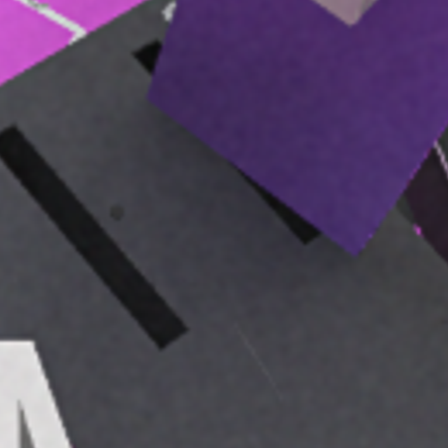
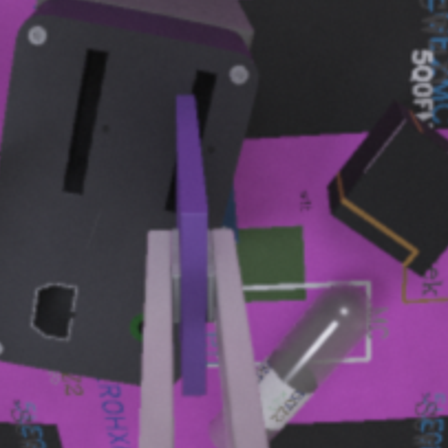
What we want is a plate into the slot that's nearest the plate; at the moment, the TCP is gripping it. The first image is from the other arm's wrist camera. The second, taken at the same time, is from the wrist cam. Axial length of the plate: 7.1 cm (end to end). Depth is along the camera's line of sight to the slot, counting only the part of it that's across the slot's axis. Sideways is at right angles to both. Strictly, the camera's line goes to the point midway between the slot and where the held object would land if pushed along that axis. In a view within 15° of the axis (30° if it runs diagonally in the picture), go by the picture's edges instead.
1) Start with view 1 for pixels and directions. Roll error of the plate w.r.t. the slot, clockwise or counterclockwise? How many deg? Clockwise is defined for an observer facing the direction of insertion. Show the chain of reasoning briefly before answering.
Across its tip, its midline runs from [154, 89] to [363, 247]
Matched to the slot, that would run from [173, 74] to [345, 264]
So it's rolled about 12° counterclockwise
Answer: Counterclockwise, 12°
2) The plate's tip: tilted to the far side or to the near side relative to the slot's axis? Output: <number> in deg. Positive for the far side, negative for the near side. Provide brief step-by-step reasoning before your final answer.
If it were straight, the plate would be seen about 34° from end-on
It's seen about 34° from end-on
Its rear end leans 34 - 34 = 0°
Answer: 0
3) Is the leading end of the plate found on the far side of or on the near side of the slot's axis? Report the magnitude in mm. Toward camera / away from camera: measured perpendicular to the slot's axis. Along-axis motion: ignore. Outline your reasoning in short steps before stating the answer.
View 1: tip at [257, 167], slot at [229, 137]
View 2: tip at [185, 167], slot at [190, 145]
Let g be the gap along the axis, d the offset away from view 1's camera, and s the offset to the right in view 1
s ≈ 5.7 mm
In view 1 it looks -2.3 mm out along the axis: 0.56 g + 0.83 d - 0.02 s = -2.3
In view 2 it looks -1.7 mm across the axis (right is positive): 0.98 d + 0.18 s = -1.7
Solving: g = 0.2 mm, d = -2.8 mm
Answer: Near side, 2.8 mm
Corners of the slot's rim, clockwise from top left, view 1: [132, 53], [157, 38], [330, 226], [305, 244]
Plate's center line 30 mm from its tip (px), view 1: [312, 52]
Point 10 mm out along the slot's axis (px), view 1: [245, 101]
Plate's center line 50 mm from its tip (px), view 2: [190, 257]
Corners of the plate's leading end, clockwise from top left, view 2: [176, 95], [194, 95], [194, 234], [177, 234]
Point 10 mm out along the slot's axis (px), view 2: [191, 158]
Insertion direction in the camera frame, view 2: [-0.04, -0.41, 0.91]
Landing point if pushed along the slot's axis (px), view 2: [185, 167]
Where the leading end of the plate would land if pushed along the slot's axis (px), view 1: [257, 167]
